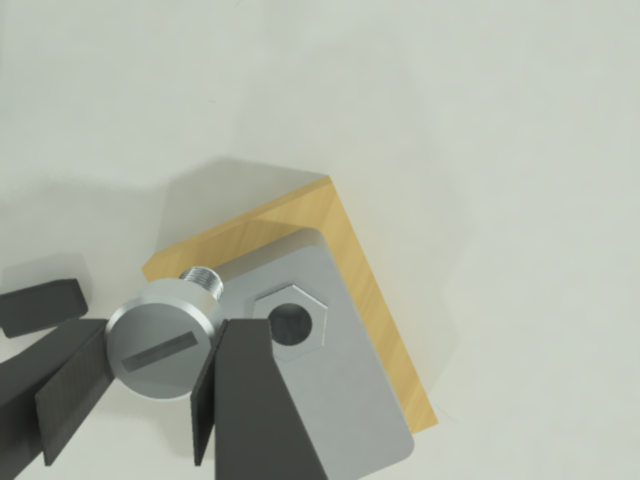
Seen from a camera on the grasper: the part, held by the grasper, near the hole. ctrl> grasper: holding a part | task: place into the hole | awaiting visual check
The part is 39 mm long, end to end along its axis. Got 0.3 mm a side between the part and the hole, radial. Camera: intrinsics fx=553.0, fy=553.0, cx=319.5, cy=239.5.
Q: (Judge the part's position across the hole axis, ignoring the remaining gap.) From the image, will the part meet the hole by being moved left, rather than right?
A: No

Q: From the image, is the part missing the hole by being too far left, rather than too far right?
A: Yes
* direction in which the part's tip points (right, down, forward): [0.00, -0.25, 0.97]

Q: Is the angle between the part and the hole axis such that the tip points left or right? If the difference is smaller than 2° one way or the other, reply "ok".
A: right

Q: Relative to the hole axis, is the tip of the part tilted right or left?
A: right

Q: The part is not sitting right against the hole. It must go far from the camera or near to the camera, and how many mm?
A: Far from the camera, by 6.4 mm.

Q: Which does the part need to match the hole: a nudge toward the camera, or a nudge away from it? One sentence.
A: It needs a nudge away from the camera.
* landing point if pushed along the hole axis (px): [201, 285]
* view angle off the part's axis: 22.5°
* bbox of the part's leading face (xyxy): [178, 266, 222, 307]
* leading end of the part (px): [200, 287]
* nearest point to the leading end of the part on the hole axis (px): [289, 326]
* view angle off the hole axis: 23.0°
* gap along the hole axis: 0.0014 m
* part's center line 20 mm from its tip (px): [182, 315]
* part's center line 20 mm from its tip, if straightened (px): [187, 315]
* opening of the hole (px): [289, 324]
